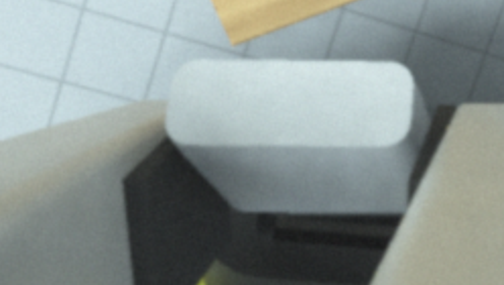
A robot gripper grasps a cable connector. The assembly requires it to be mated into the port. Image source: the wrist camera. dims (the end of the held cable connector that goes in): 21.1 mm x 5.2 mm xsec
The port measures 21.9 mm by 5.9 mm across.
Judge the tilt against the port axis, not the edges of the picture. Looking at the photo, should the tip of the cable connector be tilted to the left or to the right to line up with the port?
To the left.

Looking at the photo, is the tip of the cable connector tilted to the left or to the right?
To the right.
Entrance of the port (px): (340, 225)
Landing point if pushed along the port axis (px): (341, 224)
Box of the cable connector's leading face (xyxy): [266, 178, 431, 217]

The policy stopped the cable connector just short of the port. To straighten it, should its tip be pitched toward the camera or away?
Its tip should be pitched toward the camera.

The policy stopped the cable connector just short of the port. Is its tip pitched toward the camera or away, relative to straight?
Its tip is pitched away from the camera.
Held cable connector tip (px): (349, 198)
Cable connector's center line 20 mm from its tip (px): (318, 146)
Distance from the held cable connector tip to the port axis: 0.1 mm
